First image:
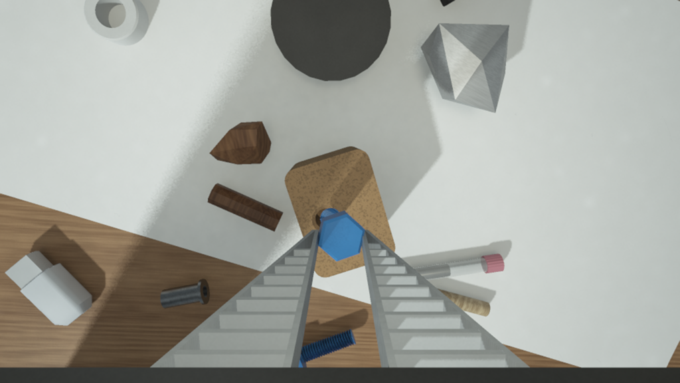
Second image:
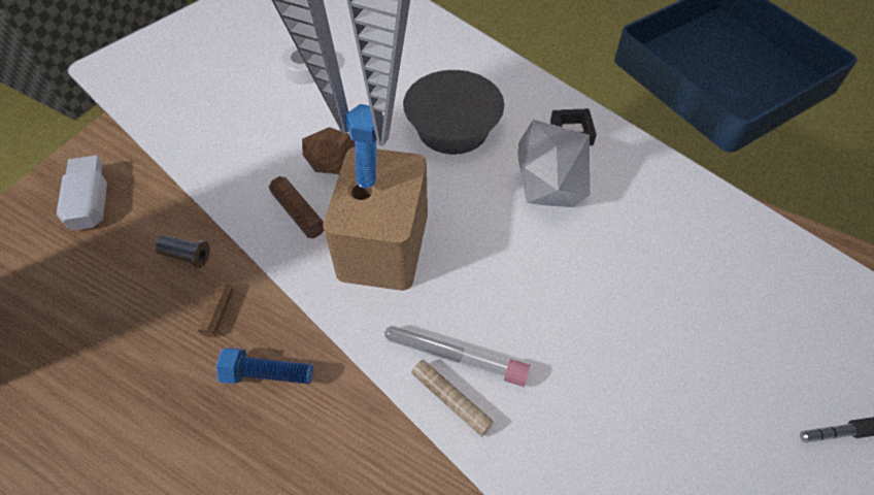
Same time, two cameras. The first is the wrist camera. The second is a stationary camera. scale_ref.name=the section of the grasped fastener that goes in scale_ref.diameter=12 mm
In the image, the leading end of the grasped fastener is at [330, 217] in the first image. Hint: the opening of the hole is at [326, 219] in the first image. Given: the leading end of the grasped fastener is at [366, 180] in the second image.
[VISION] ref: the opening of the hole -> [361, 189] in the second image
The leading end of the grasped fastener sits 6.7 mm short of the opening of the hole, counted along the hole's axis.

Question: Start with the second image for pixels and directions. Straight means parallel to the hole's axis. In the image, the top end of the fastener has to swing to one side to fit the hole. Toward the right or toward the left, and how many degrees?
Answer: Toward the left, 5°
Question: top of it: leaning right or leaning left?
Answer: right
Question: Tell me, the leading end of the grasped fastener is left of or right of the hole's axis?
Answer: Right
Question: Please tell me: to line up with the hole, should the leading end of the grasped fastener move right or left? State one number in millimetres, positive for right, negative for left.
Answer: -3.4
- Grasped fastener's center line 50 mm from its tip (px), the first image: [341, 237]
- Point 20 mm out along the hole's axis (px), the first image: [326, 228]
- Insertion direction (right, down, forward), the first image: [-0.05, -0.15, 0.99]
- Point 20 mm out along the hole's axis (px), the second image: [358, 167]
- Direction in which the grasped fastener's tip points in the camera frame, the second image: [-0.09, 0.57, 0.81]
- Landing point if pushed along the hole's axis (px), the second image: [367, 188]
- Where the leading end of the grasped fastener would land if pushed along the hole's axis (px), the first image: [330, 215]
